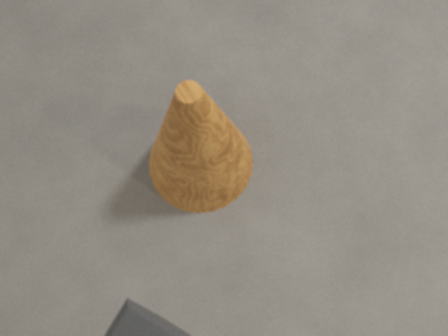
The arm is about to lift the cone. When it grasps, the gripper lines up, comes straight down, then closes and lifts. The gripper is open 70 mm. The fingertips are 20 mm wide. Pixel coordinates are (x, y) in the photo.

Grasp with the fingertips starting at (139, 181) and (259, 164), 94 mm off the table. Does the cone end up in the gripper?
No
